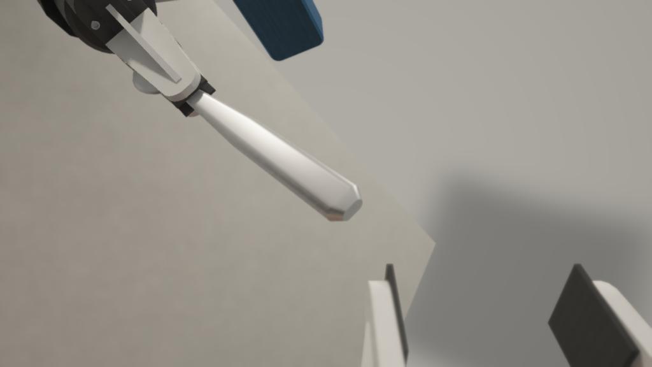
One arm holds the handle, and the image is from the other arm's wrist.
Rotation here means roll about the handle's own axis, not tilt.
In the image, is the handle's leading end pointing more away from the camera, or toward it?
Toward
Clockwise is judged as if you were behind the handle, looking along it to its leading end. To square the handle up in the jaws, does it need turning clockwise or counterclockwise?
Clockwise
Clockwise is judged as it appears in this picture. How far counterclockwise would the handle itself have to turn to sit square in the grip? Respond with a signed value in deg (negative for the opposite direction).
6.6
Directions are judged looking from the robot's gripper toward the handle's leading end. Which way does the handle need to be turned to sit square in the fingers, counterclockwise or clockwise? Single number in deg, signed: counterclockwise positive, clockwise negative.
-6.6
